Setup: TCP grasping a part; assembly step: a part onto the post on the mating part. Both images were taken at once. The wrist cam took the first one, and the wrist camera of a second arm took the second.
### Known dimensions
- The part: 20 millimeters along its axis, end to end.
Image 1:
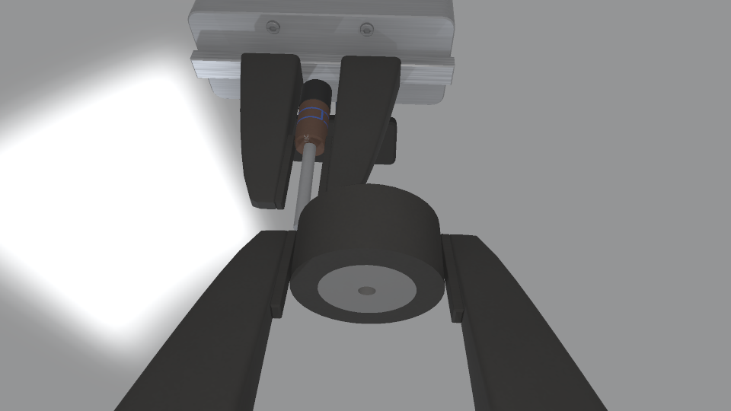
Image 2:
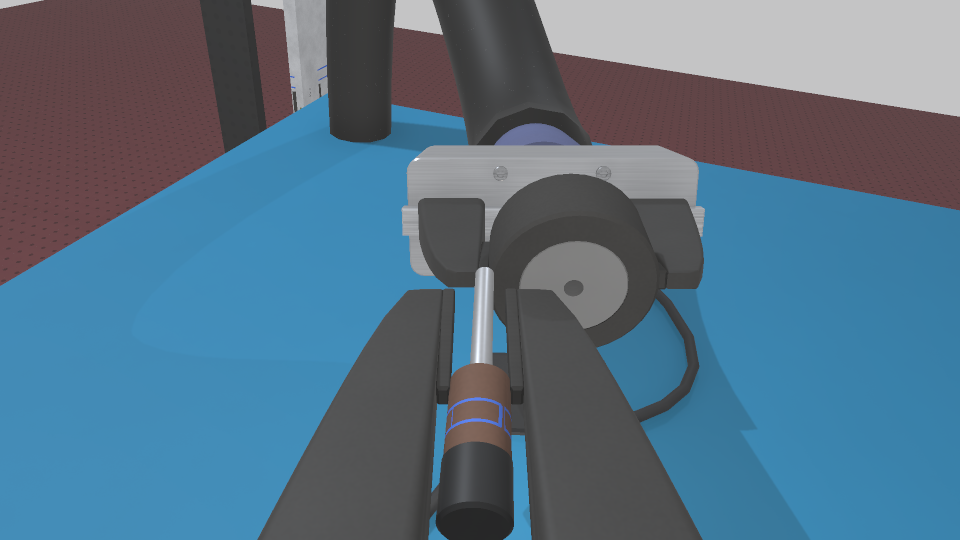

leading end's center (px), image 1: (368, 227)
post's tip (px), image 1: (300, 228)
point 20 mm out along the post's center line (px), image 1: (292, 290)
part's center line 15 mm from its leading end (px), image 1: (367, 274)
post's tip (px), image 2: (484, 274)
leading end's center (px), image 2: (573, 288)
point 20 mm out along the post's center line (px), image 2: (486, 225)
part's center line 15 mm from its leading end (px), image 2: (567, 254)
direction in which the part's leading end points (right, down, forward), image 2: [-0.03, 0.55, -0.84]
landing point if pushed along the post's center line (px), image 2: (575, 297)
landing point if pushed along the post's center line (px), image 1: (369, 217)
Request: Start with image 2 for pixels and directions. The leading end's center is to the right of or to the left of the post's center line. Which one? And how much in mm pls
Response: right, 19.7 mm
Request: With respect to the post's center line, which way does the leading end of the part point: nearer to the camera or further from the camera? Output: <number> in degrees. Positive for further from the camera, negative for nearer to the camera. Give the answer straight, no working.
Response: -3.5
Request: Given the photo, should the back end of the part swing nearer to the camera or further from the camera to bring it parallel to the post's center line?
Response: nearer
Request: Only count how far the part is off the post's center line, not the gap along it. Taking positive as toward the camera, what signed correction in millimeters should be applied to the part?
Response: +7.9 mm
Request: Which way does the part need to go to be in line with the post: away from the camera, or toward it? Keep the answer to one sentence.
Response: It needs to go toward the camera.
